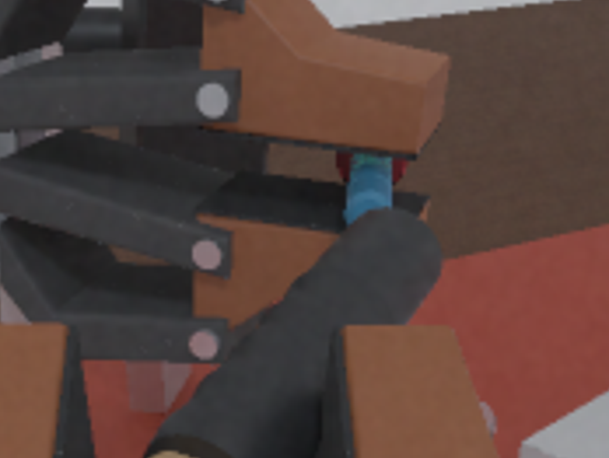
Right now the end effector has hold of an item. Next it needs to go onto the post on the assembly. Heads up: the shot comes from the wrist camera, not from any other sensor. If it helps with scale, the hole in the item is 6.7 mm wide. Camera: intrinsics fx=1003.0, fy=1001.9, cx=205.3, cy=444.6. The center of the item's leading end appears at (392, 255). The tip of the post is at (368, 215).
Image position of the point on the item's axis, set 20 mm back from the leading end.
(325, 336)

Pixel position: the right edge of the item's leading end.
(443, 263)

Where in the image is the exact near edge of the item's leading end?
(392, 206)

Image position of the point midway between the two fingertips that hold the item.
(204, 413)

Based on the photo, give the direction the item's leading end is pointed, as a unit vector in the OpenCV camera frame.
[0.47, -0.56, 0.68]

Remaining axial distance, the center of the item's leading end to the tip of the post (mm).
17.1 mm

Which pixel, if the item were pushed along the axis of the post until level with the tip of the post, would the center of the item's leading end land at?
(392, 211)

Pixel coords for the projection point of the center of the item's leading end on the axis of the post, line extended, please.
(365, 259)

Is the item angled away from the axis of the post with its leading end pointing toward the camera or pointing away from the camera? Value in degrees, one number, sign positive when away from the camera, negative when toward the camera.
-7

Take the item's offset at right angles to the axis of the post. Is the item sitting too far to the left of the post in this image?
No

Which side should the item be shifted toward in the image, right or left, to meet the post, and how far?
Left, 3.1 mm

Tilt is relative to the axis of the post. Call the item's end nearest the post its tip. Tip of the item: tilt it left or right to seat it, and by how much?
Left by 20°

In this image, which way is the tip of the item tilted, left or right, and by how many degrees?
Right, 20 degrees
